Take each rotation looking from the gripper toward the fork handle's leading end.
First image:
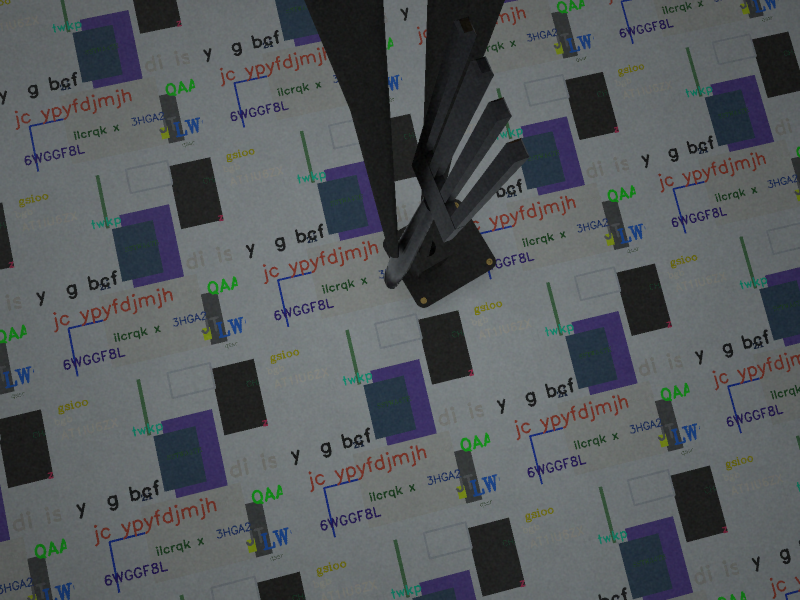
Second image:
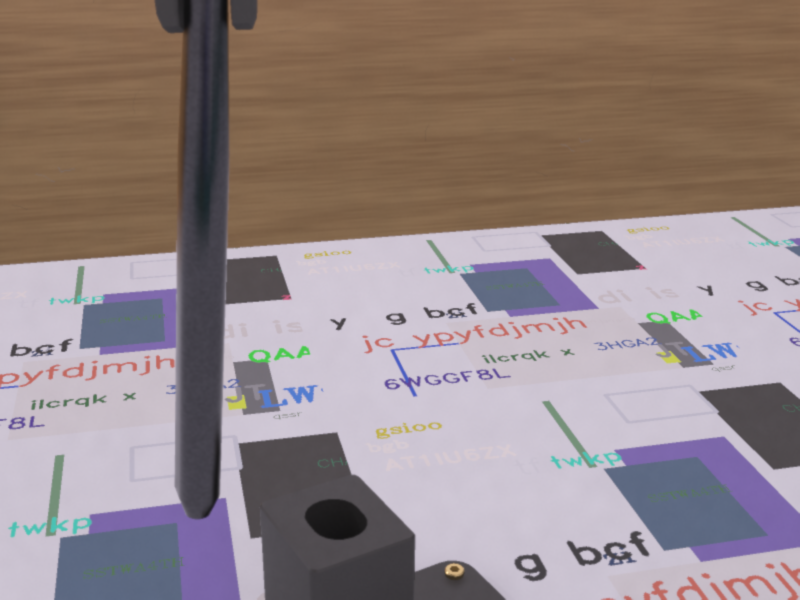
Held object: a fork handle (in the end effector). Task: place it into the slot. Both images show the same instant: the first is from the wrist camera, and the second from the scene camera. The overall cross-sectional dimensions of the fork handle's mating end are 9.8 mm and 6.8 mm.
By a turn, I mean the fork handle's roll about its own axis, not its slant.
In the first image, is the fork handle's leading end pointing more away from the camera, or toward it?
away
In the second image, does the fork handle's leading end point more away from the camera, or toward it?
away
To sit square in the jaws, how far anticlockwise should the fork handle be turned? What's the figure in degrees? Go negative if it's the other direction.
-21
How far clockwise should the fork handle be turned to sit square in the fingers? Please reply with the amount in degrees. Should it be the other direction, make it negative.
21
